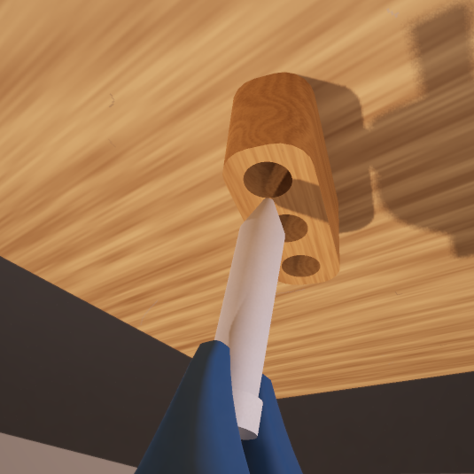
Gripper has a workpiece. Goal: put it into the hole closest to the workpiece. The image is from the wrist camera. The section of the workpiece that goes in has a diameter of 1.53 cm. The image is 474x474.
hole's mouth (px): x=267, y=180
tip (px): x=268, y=201
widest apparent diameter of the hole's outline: 49 px
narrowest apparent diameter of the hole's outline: 36 px
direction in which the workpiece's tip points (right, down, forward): [0.18, -0.87, 0.45]
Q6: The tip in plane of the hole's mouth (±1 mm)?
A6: no
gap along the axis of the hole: 6.6 mm
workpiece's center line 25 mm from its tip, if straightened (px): x=263, y=261
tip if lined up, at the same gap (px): x=266, y=194
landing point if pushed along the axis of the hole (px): x=269, y=187
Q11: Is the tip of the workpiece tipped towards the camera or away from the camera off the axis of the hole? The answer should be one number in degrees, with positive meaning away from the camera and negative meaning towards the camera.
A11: -1.8
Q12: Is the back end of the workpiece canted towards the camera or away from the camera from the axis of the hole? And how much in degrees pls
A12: 1.8° away
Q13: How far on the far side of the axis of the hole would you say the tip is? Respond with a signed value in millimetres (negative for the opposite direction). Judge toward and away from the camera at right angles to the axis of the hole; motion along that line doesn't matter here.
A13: 3.3
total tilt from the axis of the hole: 5.6°
